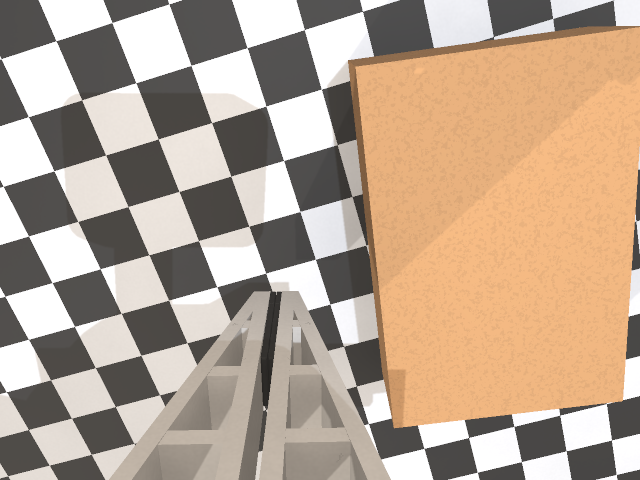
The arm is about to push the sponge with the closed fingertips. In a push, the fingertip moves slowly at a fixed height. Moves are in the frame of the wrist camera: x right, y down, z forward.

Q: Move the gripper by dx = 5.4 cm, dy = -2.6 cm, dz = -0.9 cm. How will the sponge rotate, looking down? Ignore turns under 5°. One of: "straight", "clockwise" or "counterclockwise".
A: clockwise

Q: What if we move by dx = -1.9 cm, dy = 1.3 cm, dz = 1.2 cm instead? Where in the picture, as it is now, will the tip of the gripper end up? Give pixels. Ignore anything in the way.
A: (213, 353)

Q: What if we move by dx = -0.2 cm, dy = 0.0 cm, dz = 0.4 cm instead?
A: (271, 310)

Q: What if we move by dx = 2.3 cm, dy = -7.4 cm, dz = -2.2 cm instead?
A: (368, 1)

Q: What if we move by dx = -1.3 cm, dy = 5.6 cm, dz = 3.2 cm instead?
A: (244, 473)
